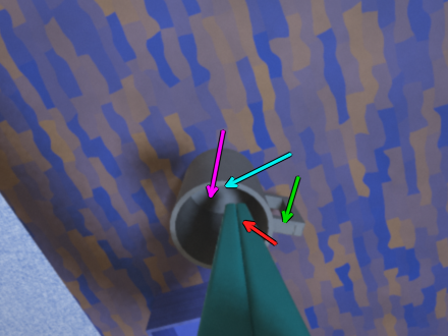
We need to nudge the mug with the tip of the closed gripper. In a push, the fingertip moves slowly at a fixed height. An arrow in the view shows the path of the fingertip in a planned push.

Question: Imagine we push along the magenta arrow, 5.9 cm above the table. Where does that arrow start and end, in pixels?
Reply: From (223, 131) to (210, 195)

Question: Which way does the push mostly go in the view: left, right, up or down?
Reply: down

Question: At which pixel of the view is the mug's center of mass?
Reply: (228, 199)

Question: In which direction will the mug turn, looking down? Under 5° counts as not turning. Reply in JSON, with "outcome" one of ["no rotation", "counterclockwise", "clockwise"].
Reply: {"outcome": "counterclockwise"}
